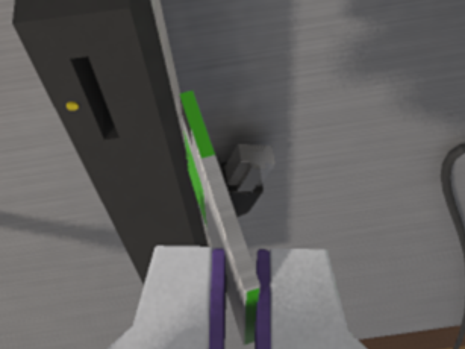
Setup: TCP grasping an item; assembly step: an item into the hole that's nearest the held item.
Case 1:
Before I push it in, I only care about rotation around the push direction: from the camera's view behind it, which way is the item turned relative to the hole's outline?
Clockwise

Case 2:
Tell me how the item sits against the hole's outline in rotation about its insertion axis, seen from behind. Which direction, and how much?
Clockwise, 3.2 degrees

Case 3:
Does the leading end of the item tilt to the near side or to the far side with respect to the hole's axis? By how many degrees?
Far side, 1.4°

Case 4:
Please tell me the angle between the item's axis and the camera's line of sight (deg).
57.6°

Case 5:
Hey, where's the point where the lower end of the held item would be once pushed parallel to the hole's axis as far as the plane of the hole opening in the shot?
(186, 89)

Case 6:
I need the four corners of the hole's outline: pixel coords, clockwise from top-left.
(69, 58), (88, 56), (119, 137), (104, 140)

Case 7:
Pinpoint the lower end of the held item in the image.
(190, 134)

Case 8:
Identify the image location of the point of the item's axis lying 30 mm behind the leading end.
(246, 305)

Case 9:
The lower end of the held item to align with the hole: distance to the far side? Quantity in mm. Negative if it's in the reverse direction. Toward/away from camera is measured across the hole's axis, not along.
2.5

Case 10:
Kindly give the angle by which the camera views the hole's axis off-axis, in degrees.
54.2°

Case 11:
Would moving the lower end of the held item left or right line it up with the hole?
Left

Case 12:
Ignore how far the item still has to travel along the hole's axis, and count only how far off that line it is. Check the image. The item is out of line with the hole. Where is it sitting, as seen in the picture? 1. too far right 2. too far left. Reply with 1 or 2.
1

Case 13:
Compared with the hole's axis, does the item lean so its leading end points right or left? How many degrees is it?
Left, 10.6°

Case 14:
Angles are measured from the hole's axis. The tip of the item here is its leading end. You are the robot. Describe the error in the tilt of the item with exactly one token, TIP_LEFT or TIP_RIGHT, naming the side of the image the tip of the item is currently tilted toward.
TIP_LEFT

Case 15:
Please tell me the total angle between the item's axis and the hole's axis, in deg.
10.6°

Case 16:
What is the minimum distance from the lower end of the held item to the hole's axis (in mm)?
15.8 mm
